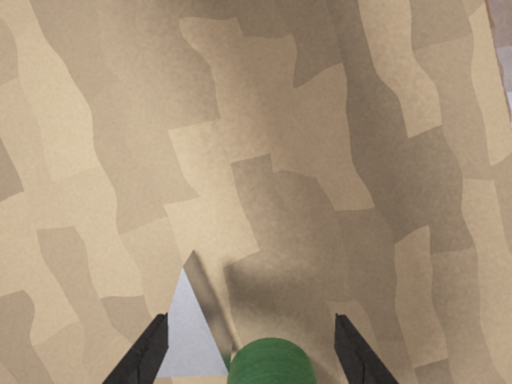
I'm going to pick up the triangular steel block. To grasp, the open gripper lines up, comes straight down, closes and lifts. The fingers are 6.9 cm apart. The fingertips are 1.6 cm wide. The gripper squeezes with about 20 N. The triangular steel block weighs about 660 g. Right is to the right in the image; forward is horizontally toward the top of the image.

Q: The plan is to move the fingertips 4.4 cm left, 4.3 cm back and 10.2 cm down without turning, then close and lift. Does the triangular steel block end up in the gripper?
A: Yes.

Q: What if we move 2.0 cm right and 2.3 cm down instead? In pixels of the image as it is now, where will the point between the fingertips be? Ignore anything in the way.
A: (293, 305)

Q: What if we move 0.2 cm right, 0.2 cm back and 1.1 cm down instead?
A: (256, 321)

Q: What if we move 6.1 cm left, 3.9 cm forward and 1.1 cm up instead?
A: (84, 245)

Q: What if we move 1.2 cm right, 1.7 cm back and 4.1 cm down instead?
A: (274, 319)

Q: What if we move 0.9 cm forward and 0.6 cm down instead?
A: (251, 303)

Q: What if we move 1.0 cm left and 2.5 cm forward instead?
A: (227, 273)
